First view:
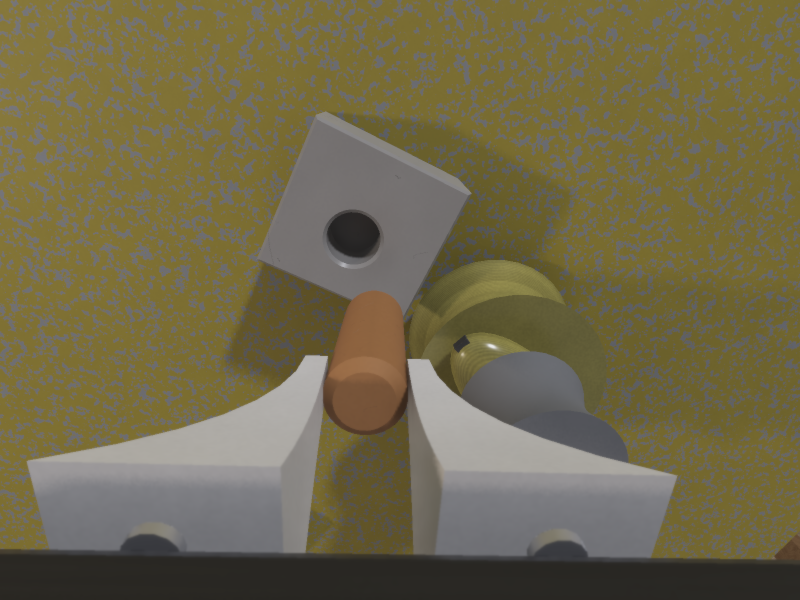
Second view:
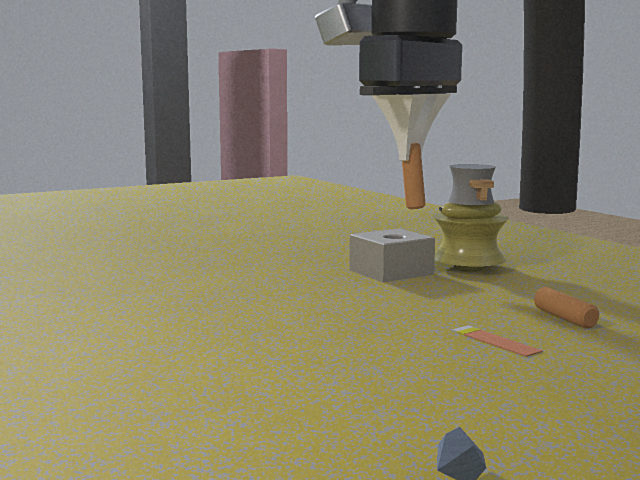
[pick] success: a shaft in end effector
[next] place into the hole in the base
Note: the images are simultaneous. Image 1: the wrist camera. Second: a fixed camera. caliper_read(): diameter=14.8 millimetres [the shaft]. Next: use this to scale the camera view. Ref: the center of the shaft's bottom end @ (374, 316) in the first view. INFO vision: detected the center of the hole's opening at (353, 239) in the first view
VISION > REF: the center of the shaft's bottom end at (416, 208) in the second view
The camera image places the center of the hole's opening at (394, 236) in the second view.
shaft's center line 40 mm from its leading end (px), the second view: (411, 155)
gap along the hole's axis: 22.4 mm

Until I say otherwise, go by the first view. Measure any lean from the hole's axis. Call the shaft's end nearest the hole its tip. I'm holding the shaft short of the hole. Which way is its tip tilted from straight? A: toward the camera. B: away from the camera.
B

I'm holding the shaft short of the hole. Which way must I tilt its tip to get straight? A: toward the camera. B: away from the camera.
A
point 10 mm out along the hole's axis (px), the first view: (351, 249)

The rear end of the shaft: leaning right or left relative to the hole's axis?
left

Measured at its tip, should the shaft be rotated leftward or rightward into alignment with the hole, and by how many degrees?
Leftward, 2°

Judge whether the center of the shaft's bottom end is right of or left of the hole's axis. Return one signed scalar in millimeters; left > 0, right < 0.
-7.5

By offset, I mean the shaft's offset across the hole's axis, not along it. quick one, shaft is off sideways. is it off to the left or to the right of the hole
to the right

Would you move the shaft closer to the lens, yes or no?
Yes

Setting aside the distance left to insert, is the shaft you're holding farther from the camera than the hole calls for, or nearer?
Farther
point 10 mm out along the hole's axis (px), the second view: (394, 223)
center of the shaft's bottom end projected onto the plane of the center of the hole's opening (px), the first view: (375, 286)
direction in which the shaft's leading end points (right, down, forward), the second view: [0.11, 0.98, 0.15]
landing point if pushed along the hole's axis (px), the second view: (415, 237)
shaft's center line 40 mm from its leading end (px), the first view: (367, 380)

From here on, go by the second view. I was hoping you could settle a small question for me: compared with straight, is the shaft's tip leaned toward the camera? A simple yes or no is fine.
Yes

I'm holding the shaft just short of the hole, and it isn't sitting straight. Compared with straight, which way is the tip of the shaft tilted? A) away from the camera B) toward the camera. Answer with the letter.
B

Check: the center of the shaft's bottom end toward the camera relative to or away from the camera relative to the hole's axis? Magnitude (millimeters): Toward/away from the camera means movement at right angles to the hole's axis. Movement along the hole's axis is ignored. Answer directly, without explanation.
toward, 1.0 mm

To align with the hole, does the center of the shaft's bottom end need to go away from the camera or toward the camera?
away
